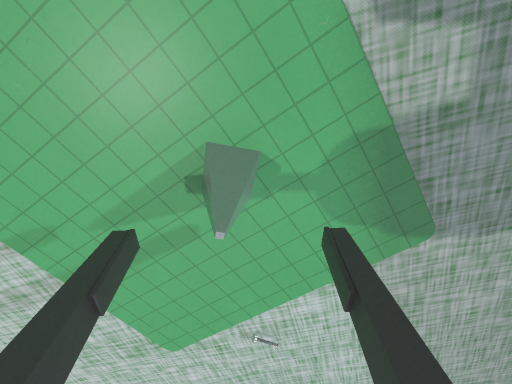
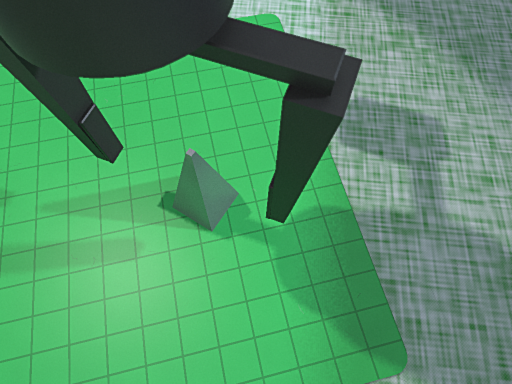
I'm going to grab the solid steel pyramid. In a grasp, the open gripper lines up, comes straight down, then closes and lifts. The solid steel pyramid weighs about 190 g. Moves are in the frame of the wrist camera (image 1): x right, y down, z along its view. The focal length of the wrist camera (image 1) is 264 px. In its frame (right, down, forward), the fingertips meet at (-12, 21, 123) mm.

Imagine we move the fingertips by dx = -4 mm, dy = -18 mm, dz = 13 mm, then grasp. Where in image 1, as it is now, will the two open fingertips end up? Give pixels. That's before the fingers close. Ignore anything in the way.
(140, 198) and (307, 196)

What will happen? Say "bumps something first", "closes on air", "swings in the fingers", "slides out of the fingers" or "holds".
holds

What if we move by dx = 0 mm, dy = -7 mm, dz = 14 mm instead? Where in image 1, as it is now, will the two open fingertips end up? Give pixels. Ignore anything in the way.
(149, 219) and (315, 217)

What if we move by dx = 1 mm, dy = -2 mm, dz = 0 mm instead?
(139, 234) and (324, 232)

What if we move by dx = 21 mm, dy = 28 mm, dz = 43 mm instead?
(201, 270) and (337, 268)

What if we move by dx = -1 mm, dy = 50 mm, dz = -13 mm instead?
(121, 363) and (328, 359)

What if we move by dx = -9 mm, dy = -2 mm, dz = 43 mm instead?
(154, 222) and (291, 220)

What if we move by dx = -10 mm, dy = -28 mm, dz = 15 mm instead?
(131, 180) and (296, 178)

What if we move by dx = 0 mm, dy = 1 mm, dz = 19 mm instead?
(153, 232) and (312, 230)
